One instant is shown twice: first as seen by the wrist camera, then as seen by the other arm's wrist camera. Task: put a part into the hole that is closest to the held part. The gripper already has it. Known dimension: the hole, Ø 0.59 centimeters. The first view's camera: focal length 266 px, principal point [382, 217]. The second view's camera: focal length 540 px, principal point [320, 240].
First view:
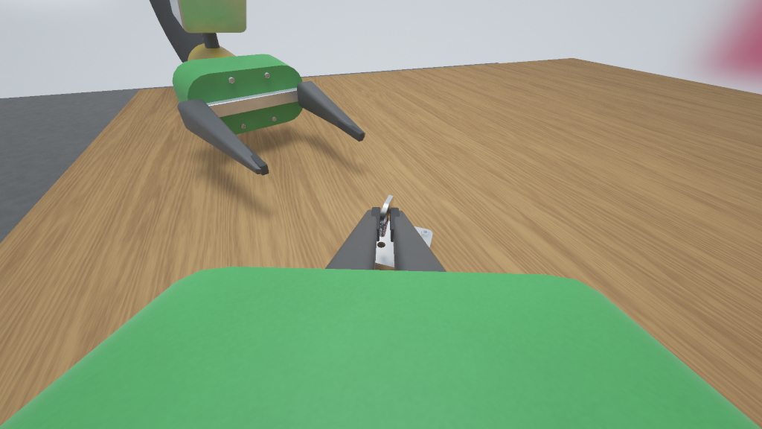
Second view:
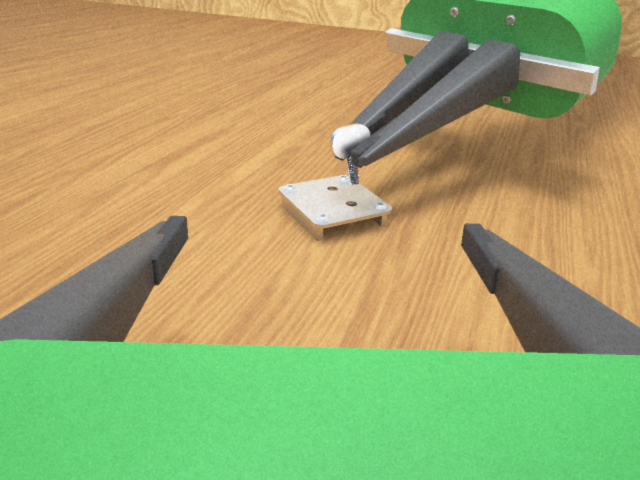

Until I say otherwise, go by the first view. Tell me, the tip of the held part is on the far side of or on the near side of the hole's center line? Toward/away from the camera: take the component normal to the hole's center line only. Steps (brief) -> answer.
The first view: bottom at [381, 235], hole at [381, 244]
The second view: bottom at [354, 183], hole at [351, 203]
Let g be the gap along the axis, d the offset away from the first view's camera, and s the offset to the right in the first view
s ≈ 0.0 mm
In the first view it looks 6.5 mm out along the axis: 0.7 g + 0.71 d = 6.5
In the second view it looks 9.8 mm out along the axis: 0.9 g - 0.33 d + 0.29 s = 9.8
Solving: g = 10.5 mm, d = -1.2 mm
Final answer: Near side
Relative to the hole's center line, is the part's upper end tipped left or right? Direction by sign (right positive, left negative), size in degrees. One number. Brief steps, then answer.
Bottom at [381, 235]
20 mm back along its center line: [386, 210]
If it were straight, that would be at [382, 211]
The difference has a component of 4.7 px right
At about 1.61 px/mm, that's 4.7 / 1.61 = 2.9 mm
Its upper end leans asin(2.9 / 20) = 8° that way, so its bottom points left
Final answer: 8
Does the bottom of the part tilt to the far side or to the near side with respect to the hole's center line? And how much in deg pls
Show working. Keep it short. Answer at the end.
Bottom at [381, 235]
20 mm back along its center line: [386, 210]
If it were straight, that would be at [382, 211]
The difference has a component of 1.5 px to the far side
At about 1.0 px/mm, that's 1.5 / 1.0 = 1.5 mm
Its upper end leans asin(1.5 / 20) = 4° that way, so its bottom points to the near side
Final answer: Near side, 4°
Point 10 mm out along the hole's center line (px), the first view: [381, 234]
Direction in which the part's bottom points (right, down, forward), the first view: [-0.17, 0.80, 0.57]
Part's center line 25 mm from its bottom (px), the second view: [349, 133]
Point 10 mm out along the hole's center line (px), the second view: [352, 185]
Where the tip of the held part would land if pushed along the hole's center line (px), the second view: [353, 203]
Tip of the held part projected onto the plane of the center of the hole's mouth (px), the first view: [381, 245]
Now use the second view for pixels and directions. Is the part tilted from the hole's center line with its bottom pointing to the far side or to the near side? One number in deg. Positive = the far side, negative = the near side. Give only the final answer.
-2
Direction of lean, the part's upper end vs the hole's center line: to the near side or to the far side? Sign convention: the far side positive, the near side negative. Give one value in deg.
2
